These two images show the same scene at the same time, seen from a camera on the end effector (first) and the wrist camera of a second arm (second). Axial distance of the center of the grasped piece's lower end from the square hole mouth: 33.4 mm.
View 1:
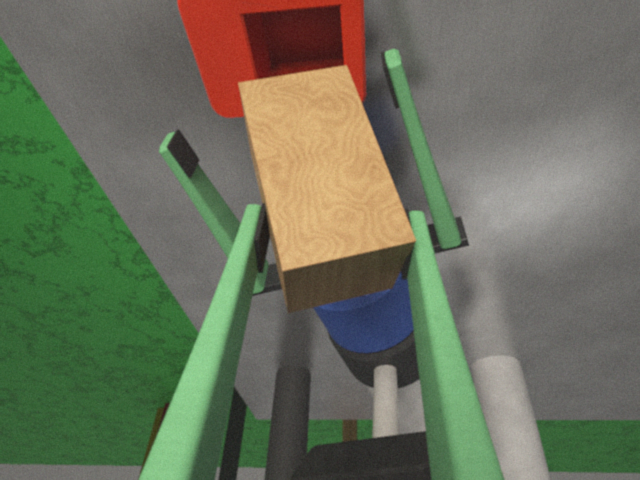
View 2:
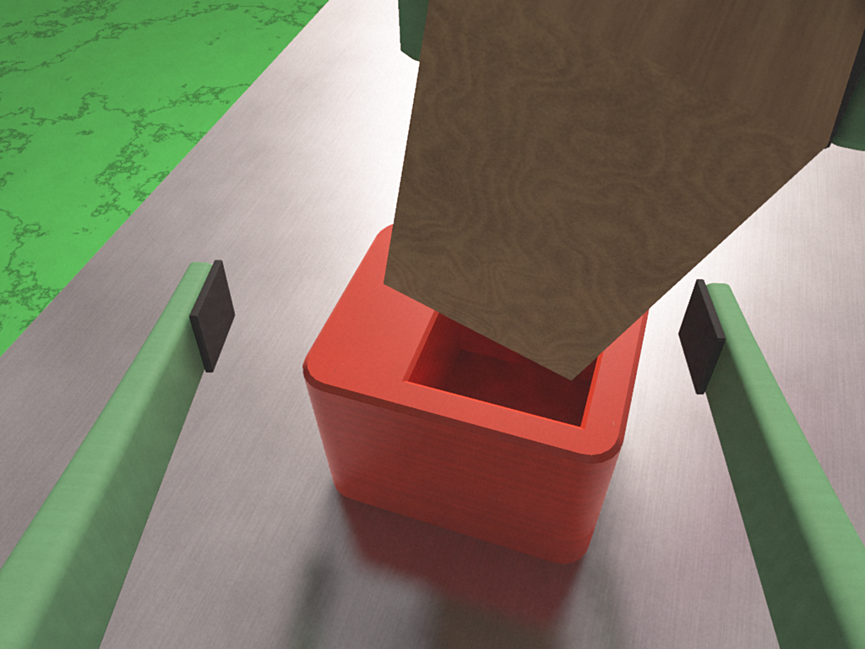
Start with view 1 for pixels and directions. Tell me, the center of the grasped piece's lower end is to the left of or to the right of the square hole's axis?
right

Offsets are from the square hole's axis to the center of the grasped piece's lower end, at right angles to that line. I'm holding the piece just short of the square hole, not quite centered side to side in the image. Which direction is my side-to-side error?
Rightward.

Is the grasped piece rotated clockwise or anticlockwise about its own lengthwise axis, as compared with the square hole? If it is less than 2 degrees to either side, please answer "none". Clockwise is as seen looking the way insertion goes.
clockwise

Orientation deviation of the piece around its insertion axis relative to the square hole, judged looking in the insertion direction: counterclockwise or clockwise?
clockwise

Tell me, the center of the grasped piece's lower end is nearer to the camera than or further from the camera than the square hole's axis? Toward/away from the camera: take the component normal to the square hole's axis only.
further

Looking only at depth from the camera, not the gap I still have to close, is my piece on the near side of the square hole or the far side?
It's on the far side.

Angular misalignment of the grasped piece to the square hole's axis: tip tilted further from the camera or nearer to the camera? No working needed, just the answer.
nearer

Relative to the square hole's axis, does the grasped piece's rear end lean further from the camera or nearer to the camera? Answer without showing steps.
further

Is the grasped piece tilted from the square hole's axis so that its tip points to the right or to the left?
left

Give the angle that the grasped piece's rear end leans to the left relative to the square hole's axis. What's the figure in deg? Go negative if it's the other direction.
-18.6

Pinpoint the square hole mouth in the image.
(297, 58)

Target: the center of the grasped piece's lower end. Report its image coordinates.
(294, 113)

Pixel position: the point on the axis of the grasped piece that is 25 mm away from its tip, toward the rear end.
(309, 162)

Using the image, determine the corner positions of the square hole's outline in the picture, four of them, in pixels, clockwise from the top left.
(242, 16), (340, 6), (346, 96), (262, 102)

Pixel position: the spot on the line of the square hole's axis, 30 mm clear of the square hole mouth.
(292, 96)

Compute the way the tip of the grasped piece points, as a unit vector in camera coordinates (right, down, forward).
[-0.25, -0.87, 0.43]

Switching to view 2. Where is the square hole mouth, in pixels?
(514, 335)

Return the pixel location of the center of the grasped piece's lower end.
(518, 250)

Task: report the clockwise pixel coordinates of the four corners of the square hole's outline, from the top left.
(460, 262), (612, 295), (581, 425), (407, 379)

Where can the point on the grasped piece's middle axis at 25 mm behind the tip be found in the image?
(554, 182)

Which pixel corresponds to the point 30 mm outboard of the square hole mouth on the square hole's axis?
(523, 243)

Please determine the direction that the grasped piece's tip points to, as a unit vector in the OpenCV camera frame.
[-0.13, 0.36, 0.92]

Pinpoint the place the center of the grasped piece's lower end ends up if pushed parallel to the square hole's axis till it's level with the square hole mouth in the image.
(509, 353)

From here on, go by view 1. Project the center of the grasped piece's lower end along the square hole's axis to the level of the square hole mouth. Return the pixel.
(300, 70)

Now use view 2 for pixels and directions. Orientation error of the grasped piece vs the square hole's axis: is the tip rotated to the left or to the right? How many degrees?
11.8 degrees left
